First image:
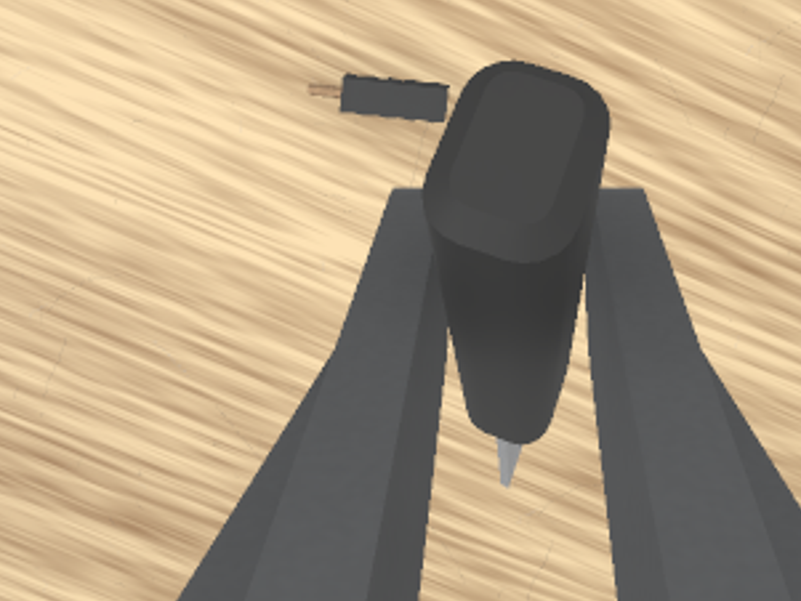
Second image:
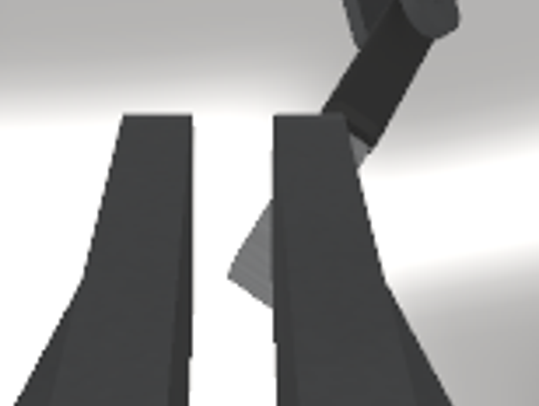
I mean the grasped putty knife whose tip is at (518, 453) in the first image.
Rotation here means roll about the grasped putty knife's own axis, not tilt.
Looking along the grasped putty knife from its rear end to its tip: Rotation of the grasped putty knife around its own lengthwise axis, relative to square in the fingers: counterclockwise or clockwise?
clockwise
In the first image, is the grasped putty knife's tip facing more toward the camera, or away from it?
away
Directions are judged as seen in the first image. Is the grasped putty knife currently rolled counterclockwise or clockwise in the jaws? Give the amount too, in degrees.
19.5 deg clockwise
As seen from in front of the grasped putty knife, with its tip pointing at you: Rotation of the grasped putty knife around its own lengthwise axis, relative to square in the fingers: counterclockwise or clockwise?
counterclockwise
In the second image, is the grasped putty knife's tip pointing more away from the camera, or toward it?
toward
